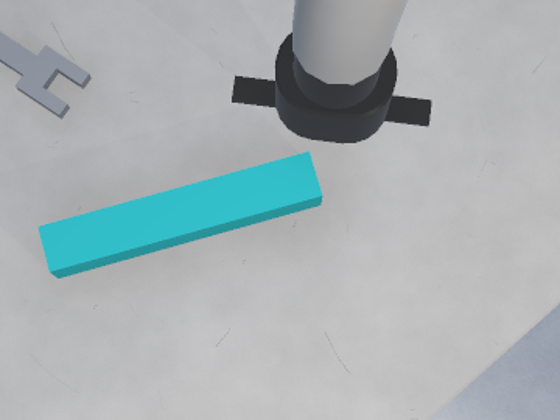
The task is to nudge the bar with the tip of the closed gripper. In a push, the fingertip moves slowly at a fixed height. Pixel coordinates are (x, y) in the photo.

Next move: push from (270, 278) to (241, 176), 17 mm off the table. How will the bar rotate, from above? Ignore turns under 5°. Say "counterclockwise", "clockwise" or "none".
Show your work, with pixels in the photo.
In the photo, it goes mostly up.
The center of mass is at (182, 215).
The push's line passes right of the center of mass.
Pushing up, right of the center of mass, turns it counterclockwise.
Answer: counterclockwise
